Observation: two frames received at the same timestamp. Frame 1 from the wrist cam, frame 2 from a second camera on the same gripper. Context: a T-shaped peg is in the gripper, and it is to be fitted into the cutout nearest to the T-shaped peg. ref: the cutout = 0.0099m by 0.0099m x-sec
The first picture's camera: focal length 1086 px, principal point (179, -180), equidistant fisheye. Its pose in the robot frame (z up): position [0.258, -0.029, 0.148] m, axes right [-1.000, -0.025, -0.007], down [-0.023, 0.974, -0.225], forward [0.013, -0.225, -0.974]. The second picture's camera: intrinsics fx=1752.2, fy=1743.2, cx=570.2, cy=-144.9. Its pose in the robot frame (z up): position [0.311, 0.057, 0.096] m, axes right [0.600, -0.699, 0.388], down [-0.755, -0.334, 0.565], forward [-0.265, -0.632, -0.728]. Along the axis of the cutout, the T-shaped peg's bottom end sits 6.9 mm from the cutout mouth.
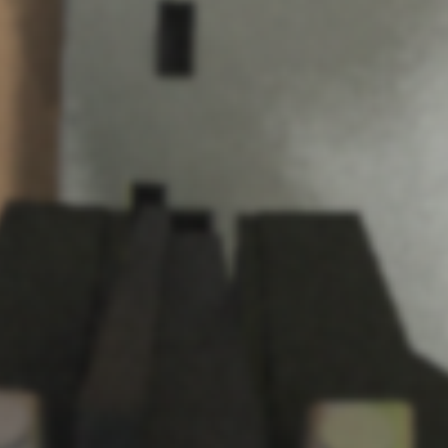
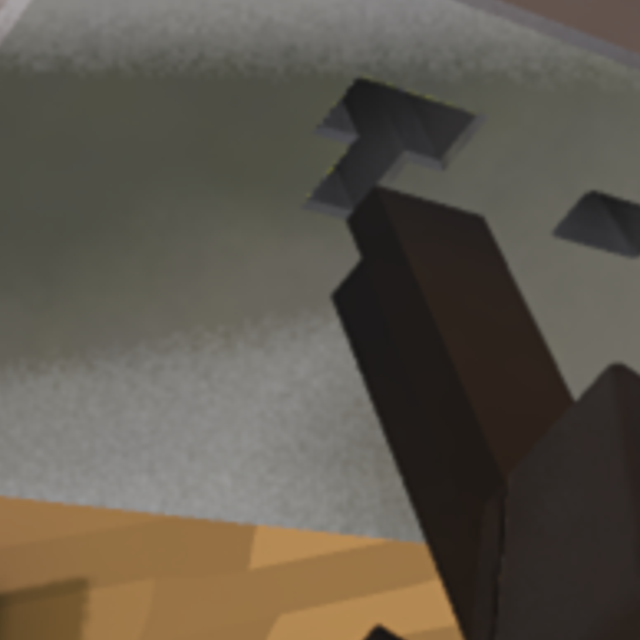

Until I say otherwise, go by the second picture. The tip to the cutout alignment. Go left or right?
right
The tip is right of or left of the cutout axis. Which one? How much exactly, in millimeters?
1.7 mm left
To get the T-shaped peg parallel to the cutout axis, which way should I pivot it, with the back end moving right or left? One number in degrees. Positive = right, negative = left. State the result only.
0
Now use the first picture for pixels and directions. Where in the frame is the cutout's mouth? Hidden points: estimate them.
(170, 224)
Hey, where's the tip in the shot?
(181, 244)
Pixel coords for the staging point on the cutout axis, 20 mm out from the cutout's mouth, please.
(167, 253)
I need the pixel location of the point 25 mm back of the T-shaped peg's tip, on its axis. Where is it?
(179, 289)
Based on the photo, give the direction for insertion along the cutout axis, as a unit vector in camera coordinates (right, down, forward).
[0.01, 0.23, 0.97]
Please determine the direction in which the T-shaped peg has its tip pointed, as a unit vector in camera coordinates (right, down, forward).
[0.01, 0.23, 0.97]
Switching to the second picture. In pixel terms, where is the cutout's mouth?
(377, 156)
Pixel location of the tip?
(386, 245)
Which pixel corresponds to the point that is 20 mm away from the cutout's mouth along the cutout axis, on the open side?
(489, 406)
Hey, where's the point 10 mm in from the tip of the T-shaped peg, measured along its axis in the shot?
(441, 374)
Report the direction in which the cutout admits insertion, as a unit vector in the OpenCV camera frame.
[-0.39, -0.56, 0.73]
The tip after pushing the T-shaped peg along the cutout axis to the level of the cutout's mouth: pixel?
(352, 166)
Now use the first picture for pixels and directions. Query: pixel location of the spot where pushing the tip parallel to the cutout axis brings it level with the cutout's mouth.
(181, 234)
